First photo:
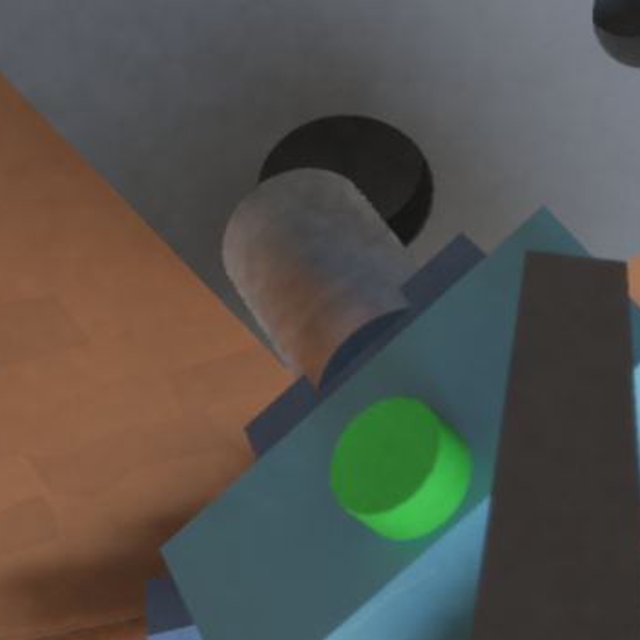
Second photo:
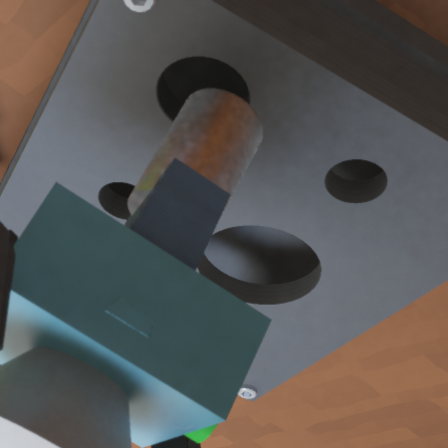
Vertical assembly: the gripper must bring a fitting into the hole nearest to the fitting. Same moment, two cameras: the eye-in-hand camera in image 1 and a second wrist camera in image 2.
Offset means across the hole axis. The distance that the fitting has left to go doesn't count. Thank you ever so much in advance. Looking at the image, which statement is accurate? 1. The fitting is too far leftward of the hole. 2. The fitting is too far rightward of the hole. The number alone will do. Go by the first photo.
1
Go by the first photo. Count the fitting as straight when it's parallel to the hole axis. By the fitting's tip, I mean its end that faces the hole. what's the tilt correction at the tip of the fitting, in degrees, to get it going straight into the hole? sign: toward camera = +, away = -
-2°
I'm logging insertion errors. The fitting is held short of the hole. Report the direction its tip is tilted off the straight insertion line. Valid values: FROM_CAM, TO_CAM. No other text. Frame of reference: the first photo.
TO_CAM
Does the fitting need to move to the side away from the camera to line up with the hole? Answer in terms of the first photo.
Yes
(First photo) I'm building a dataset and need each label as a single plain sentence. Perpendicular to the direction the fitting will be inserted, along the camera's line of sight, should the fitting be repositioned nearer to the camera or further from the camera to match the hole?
It should be repositioned further from the camera.
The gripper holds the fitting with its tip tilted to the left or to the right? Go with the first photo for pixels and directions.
The tip is tilted to the left.
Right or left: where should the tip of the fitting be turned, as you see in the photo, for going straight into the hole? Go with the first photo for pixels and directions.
right
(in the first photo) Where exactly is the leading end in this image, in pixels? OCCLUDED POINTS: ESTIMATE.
x=296, y=236
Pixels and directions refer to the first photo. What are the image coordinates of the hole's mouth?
x=347, y=195
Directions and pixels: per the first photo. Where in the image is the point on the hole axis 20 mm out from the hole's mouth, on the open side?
x=369, y=310
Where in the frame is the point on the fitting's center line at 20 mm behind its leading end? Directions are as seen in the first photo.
x=378, y=352
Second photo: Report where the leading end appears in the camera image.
x=224, y=119
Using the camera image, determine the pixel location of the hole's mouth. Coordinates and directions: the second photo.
x=202, y=97
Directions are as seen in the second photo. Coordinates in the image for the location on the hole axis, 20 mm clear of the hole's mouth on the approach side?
x=184, y=170
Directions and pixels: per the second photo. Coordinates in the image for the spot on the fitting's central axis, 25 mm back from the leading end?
x=166, y=223
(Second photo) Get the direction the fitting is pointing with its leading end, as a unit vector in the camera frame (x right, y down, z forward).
[0.45, -0.83, 0.32]
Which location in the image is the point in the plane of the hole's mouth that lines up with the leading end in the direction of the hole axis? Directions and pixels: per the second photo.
x=231, y=90
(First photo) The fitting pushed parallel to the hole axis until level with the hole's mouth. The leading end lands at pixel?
x=289, y=191
